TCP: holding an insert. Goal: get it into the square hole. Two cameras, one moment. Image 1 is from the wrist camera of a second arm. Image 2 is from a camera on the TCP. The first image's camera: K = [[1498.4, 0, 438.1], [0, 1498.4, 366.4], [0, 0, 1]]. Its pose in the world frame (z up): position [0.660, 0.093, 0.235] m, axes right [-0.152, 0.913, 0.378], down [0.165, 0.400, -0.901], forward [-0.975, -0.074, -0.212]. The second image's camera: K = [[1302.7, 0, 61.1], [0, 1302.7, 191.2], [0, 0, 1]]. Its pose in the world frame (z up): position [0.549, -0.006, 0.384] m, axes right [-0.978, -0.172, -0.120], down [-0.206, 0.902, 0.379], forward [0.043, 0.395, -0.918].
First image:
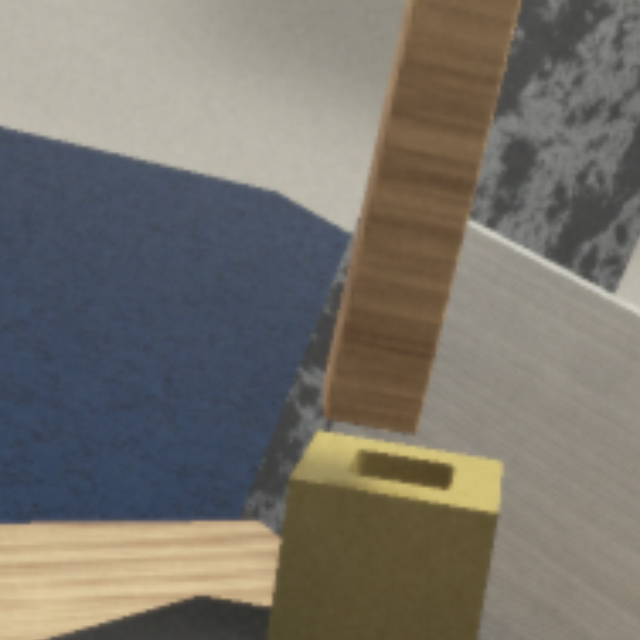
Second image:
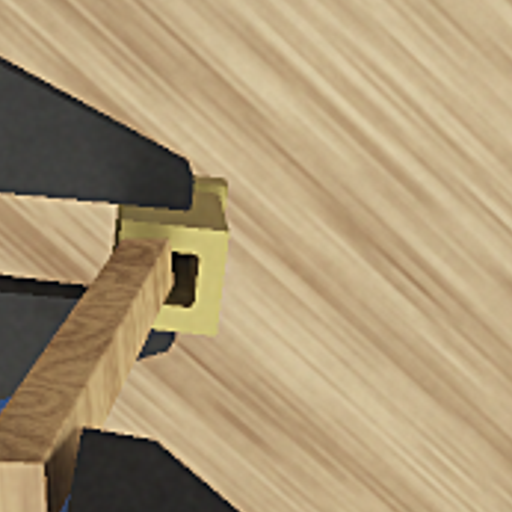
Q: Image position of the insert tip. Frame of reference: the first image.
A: (368, 410)
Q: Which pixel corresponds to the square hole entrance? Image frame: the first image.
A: (402, 469)
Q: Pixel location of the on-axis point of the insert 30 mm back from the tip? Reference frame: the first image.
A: (451, 45)
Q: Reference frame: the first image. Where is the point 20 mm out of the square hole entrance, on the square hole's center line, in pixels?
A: (439, 235)
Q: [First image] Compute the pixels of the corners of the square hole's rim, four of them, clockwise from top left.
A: (357, 448), (455, 464), (450, 491), (346, 473)
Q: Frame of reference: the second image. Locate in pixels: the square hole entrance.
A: (169, 278)
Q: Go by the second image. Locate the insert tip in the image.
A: (147, 262)
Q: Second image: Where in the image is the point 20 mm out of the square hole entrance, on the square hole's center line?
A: (170, 310)
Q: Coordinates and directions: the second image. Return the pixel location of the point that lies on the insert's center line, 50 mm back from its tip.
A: (78, 378)
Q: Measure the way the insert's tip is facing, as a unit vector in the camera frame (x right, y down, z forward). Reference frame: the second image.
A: [0.22, -0.22, 0.95]
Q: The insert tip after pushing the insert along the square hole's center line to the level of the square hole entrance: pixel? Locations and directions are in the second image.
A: (147, 255)
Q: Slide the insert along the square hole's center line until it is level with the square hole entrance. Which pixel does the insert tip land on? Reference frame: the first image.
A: (359, 473)
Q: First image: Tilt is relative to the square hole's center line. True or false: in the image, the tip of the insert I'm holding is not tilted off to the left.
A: False
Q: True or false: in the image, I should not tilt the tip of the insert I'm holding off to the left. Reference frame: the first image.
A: True
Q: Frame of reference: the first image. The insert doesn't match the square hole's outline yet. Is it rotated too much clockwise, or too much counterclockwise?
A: It's rotated too much counterclockwise.
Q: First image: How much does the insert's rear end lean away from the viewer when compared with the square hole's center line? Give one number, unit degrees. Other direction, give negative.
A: -8.2
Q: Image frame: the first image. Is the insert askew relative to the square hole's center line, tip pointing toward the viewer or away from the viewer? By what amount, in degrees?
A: Away, 8.2°
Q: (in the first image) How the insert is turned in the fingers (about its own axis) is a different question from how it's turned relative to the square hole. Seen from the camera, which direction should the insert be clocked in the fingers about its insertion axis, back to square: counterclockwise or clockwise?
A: clockwise
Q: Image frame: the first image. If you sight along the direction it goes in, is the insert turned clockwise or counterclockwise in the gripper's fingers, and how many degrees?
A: Counterclockwise, 13.4 degrees
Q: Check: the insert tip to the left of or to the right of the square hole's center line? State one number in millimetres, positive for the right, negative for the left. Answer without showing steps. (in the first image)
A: -3.5
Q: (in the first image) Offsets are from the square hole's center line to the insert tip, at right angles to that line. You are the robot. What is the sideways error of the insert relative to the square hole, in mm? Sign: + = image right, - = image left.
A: -3.5 mm
